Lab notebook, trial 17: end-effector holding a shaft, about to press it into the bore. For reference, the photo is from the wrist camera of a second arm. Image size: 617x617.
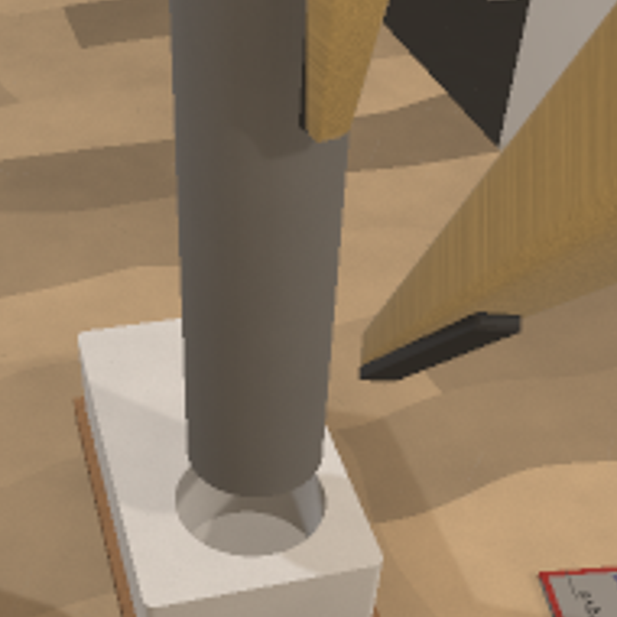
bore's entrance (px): (250, 498)
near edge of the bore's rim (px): (248, 556)
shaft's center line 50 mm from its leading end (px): (259, 245)
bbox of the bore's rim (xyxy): [174, 445, 325, 556]
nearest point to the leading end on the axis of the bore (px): (252, 445)
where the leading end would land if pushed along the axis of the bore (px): (252, 503)
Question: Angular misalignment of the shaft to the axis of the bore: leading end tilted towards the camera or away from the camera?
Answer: towards
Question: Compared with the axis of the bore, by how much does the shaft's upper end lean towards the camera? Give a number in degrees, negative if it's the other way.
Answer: -3
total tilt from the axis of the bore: 3 degrees
